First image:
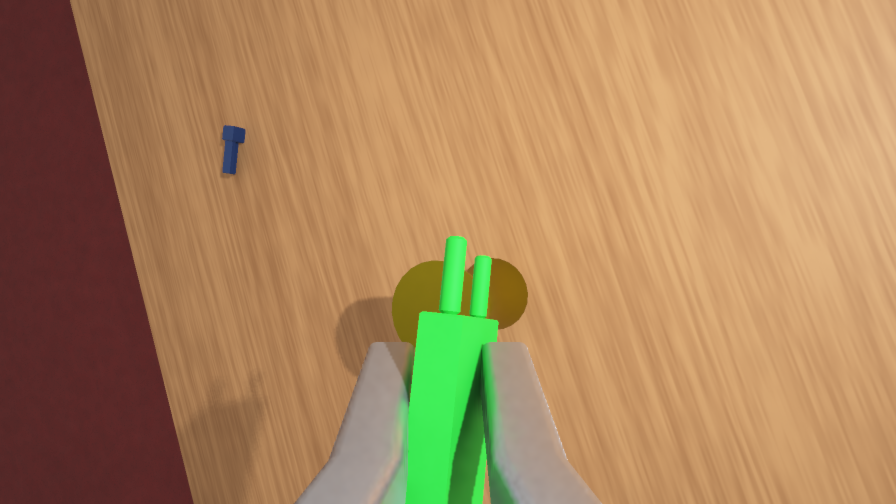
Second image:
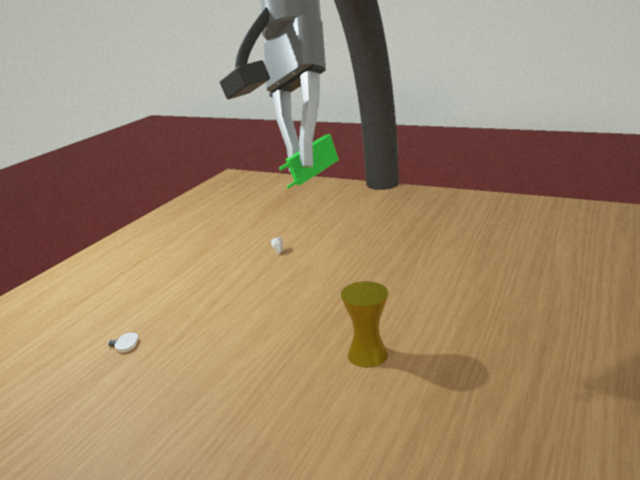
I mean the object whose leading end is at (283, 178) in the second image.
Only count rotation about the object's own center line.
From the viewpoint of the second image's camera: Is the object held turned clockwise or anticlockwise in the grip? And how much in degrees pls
Clockwise, 16°
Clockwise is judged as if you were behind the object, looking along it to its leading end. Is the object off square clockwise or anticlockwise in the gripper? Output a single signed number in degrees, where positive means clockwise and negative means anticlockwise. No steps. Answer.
-16
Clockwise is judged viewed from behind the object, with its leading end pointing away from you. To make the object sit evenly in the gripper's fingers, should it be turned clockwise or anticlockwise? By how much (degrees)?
Clockwise, 16°
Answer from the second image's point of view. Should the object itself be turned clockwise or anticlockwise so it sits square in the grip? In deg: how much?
Anticlockwise, 16°
